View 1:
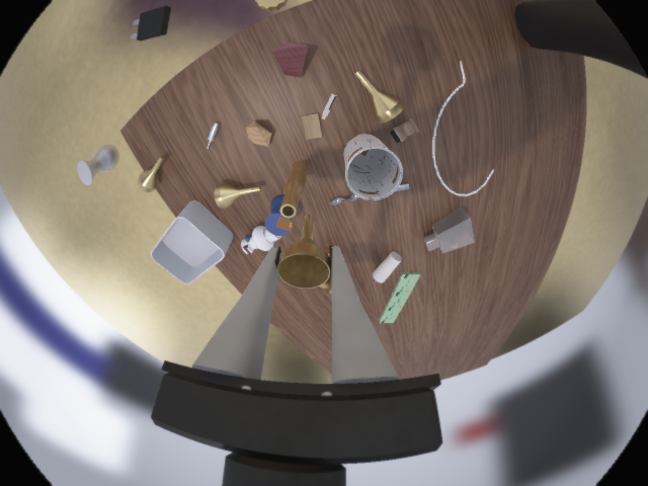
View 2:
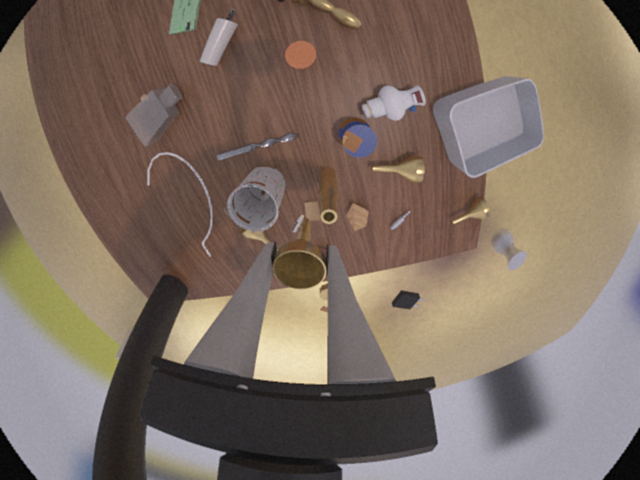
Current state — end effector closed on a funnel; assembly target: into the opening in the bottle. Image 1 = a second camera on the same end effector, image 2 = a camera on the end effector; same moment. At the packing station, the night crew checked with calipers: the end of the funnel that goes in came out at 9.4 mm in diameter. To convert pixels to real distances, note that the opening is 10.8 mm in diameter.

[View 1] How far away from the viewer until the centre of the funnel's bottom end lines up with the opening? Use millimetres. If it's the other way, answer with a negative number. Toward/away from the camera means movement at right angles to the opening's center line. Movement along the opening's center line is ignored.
4.5

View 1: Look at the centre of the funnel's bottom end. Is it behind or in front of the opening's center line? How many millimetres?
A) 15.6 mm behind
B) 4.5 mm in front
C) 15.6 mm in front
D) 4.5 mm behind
B

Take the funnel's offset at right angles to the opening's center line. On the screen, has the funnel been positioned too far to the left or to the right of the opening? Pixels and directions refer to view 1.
It has been positioned too far to the right.

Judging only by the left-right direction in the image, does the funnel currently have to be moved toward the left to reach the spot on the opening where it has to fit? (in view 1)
Yes

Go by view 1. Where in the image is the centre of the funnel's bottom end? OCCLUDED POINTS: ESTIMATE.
(308, 217)

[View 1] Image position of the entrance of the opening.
(288, 211)

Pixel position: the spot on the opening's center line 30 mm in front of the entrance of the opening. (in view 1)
(282, 230)

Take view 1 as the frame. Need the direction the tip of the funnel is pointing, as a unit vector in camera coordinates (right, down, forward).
[0.01, -0.66, 0.75]

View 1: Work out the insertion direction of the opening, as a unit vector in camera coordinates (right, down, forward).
[0.01, -0.64, 0.76]

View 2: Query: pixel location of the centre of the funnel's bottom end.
(306, 221)

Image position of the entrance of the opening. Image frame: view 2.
(328, 216)

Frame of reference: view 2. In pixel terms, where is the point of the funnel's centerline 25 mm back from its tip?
(303, 238)

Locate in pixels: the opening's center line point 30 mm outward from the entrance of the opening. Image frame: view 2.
(329, 236)

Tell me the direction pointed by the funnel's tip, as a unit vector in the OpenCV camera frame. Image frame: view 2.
[0.03, -0.59, 0.81]

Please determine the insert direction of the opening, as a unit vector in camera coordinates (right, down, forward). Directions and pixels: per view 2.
[0.02, -0.61, 0.80]

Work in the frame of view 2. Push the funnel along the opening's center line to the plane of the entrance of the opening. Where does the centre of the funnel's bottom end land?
(307, 215)

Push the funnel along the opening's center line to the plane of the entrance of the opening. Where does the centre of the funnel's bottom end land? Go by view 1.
(309, 211)
